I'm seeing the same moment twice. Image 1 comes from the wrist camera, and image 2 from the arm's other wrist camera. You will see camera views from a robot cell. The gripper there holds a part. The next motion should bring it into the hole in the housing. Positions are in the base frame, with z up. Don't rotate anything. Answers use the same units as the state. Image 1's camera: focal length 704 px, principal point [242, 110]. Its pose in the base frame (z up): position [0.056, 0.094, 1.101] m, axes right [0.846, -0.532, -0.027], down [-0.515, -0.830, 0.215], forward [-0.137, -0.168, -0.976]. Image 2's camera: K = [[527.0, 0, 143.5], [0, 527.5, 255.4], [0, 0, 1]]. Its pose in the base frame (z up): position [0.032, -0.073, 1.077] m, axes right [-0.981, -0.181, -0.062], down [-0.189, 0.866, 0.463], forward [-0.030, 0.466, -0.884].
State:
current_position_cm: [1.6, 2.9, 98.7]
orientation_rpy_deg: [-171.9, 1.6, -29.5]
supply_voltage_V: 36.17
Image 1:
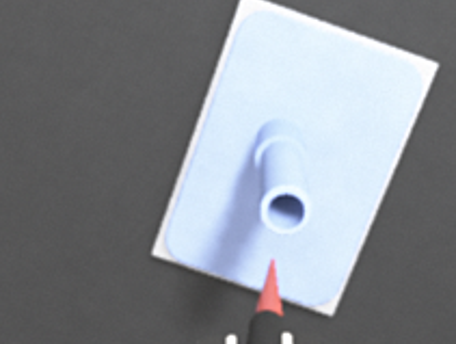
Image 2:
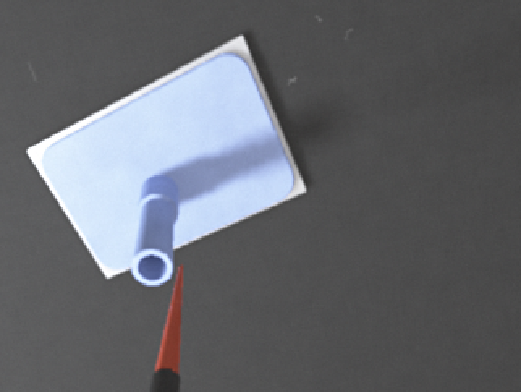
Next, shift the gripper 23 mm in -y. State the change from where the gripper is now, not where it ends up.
[0.0, -2.3, 0.0]

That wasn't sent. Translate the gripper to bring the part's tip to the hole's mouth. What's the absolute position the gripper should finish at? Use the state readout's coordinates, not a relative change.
[2.6, 3.7, 97.8]
